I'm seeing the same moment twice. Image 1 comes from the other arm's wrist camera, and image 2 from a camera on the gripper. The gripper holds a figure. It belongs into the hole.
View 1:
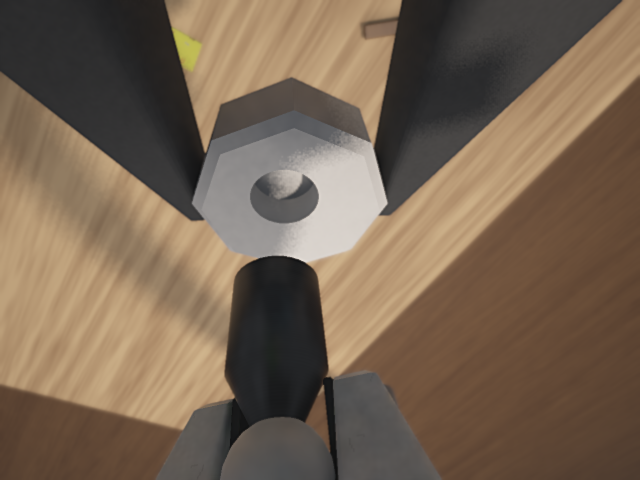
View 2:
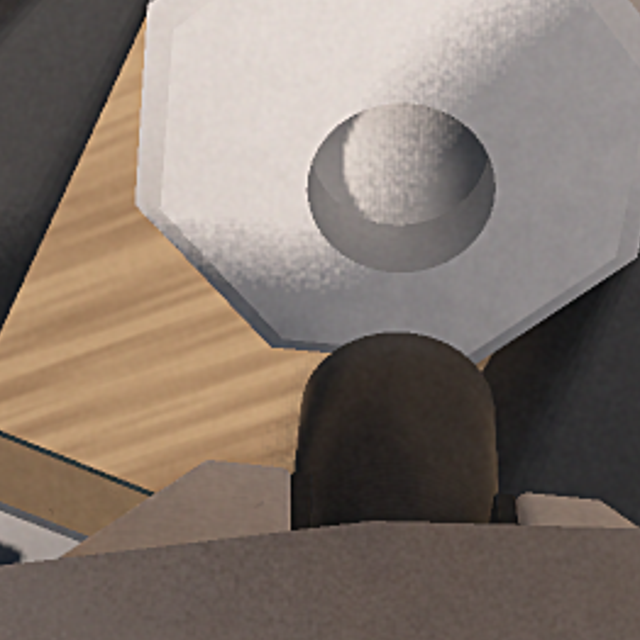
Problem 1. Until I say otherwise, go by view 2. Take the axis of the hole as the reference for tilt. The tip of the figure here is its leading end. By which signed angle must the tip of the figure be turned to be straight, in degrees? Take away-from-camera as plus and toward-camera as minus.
+1.8°
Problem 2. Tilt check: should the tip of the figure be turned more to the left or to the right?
left
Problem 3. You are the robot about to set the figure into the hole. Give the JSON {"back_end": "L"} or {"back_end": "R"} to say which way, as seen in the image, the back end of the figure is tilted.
{"back_end": "L"}
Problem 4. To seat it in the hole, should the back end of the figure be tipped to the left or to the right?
right
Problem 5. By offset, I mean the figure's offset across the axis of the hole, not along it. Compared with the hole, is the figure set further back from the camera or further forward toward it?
Further back
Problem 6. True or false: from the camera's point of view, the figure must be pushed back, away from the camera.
False
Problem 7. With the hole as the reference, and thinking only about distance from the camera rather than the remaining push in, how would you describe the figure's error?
Further from the camera than the target
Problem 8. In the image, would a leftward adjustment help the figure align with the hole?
No
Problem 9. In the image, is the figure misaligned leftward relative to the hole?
Yes
